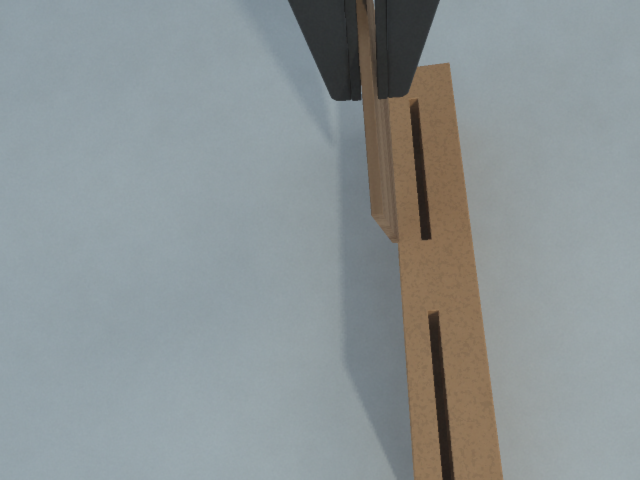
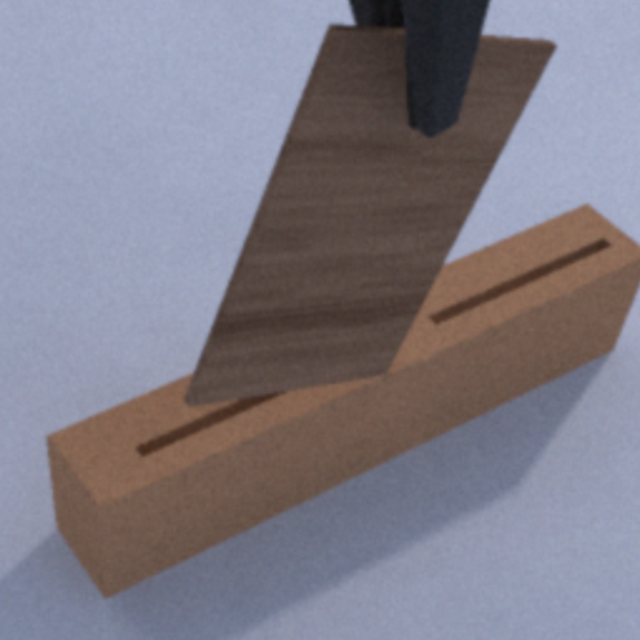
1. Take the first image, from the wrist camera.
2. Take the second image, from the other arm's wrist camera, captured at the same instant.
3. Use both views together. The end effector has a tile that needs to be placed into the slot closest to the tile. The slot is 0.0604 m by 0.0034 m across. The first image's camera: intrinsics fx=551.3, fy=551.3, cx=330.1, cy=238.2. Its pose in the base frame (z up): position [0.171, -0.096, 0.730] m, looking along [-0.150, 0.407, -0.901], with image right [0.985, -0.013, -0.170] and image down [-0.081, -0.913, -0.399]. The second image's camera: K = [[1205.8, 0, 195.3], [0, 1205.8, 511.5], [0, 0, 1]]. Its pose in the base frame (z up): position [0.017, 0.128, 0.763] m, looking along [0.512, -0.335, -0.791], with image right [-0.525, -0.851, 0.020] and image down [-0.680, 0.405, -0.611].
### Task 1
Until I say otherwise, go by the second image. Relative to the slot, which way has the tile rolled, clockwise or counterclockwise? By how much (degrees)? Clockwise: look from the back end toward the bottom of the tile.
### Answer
0°
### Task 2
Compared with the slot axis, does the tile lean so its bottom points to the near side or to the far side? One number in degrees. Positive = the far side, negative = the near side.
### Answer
-12
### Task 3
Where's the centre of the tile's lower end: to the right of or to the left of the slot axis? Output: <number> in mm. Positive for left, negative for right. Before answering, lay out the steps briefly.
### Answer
Bottom at [290, 387], slot at [248, 402]
Gap along the axis ≈ 12.6 mm
Pushed straight in, it lands at [285, 424]
Its miss has a component of 39.7 px right
Scale that way ≈ 4.24 px/mm
Offset = 39.7 / 4.24 = 9.4 mm
Answer: -9.4
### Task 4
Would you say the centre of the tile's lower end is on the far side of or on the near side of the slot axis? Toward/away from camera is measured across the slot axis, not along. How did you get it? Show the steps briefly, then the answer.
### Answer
The second image: bottom at [290, 387], slot at [248, 402]
The first image: bottom at [389, 158], slot at [419, 164]
Let g be the gap along the axis, d the offset away from the second image's camera, and s the offset to the right in the second image
s ≈ 9.4 mm
In the second image it looks 4.1 mm out along the axis: 0.68 g + 0.73 d - 0.02 s = 4.1
In the first image it looks 2.9 mm out along the axis: 0.52 g - 0.5 d - 0.69 s = 2.9
Solving: g = 12.5 mm, d = -5.8 mm
Answer: near side
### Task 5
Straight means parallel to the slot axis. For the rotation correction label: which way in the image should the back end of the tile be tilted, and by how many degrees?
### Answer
Left, 15°
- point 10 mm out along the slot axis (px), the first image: [418, 150]
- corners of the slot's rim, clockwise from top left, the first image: [408, 99], [417, 98], [431, 239], [421, 239]
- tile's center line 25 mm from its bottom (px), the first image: [384, 140]
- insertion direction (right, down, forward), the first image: [0.17, 0.40, 0.90]
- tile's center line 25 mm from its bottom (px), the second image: [331, 296]
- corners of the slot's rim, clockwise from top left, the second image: [134, 446], [346, 352], [354, 361], [142, 456]
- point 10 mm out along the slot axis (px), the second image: [250, 373]
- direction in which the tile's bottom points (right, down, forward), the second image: [-0.30, 0.71, 0.64]
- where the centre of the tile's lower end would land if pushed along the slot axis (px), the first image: [391, 176]
